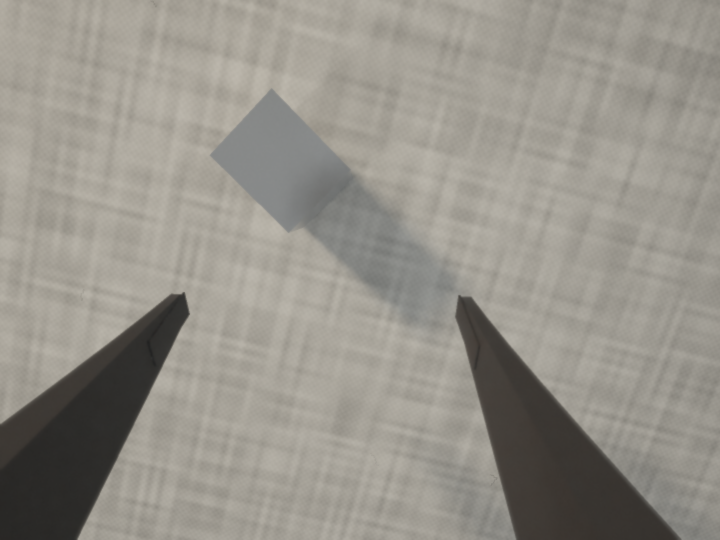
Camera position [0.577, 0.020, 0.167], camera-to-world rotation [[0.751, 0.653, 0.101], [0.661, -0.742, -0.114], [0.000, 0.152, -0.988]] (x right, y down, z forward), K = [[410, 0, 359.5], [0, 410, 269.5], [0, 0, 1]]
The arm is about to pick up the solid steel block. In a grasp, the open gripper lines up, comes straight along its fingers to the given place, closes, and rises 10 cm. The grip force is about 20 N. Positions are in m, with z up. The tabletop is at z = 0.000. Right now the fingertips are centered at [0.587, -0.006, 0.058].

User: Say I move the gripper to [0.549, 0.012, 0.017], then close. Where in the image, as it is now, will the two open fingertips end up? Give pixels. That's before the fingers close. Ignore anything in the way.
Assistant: [182, 169] and [387, 171]

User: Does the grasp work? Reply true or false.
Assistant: true

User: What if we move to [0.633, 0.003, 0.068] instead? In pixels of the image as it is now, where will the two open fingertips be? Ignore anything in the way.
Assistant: [334, 400] and [617, 403]

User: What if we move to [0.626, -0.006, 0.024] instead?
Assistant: [311, 350] and [512, 352]

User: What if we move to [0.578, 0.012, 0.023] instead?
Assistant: [240, 224] and [449, 226]

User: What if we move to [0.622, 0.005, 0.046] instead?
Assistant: [318, 341] and [555, 343]

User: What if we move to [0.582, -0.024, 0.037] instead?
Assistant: [169, 319] and [393, 321]

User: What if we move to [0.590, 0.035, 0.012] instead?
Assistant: [312, 197] and [509, 199]
